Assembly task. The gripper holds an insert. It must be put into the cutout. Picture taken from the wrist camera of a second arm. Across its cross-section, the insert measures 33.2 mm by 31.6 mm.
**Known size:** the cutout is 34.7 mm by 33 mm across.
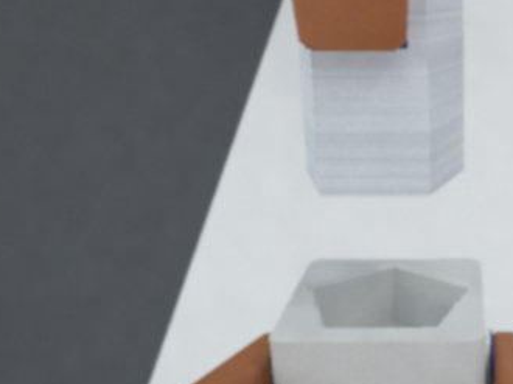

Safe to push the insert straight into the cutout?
Yes. It's lined up and straight, so push it straight in.

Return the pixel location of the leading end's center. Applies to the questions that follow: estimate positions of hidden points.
(382, 177)

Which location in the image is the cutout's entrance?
(387, 294)

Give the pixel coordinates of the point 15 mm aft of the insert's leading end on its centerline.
(380, 103)

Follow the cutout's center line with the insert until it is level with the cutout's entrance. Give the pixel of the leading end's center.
(387, 294)

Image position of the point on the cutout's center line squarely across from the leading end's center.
(382, 177)

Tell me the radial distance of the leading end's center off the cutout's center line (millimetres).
0
